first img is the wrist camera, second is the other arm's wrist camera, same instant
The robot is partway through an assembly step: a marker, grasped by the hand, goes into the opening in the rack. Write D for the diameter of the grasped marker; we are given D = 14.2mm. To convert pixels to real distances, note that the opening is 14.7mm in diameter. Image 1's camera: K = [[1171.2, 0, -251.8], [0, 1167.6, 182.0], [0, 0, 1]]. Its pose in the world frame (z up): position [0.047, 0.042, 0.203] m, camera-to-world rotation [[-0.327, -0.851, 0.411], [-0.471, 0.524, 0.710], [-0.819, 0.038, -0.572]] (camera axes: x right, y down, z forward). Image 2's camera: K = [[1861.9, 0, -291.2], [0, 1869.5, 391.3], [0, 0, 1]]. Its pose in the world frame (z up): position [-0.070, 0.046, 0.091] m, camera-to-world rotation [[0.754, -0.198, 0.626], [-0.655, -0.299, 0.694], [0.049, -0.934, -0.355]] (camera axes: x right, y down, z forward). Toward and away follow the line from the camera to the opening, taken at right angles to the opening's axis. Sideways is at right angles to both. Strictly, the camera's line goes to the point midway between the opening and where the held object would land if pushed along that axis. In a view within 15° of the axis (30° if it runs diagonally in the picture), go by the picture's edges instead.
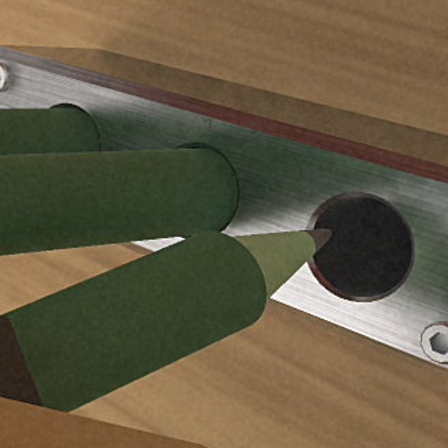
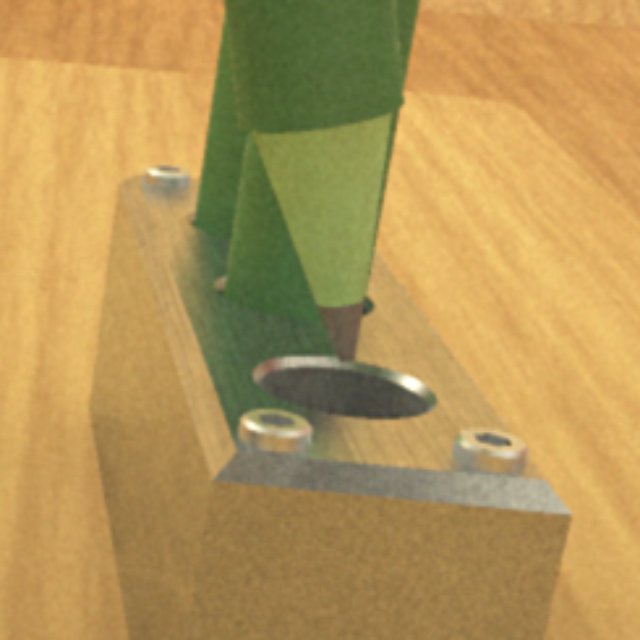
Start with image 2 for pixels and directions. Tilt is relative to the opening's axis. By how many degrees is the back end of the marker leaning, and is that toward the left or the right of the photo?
15°, toward the left.

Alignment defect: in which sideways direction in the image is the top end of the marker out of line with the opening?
Left

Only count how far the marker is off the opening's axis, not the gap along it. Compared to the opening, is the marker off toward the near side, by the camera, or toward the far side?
Toward the far side, 4.1 mm.

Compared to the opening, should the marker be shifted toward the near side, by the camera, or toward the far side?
Toward the near side, 4.1 mm.
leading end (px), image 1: [327, 233]
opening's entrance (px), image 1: [357, 247]
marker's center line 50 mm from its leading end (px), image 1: [80, 343]
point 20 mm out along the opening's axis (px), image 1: [280, 257]
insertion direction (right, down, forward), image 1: [0.82, -0.04, 0.57]
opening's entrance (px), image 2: [343, 386]
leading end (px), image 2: [346, 359]
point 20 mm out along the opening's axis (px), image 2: [382, 171]
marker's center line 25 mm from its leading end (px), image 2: [318, 93]
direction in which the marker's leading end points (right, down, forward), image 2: [0.19, 0.94, 0.27]
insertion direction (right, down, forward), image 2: [-0.05, 0.93, 0.35]
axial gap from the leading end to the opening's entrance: 1.2 mm
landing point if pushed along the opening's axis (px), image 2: [344, 372]
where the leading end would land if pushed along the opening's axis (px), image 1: [332, 232]

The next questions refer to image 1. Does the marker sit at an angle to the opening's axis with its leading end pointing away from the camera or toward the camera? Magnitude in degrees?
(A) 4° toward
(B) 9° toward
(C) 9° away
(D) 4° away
B

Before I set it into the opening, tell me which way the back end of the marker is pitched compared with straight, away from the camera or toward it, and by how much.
Away from the camera by 9°

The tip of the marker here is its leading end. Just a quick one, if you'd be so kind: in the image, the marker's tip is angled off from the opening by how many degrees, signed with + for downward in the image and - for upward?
-12°

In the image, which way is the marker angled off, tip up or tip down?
Tip up
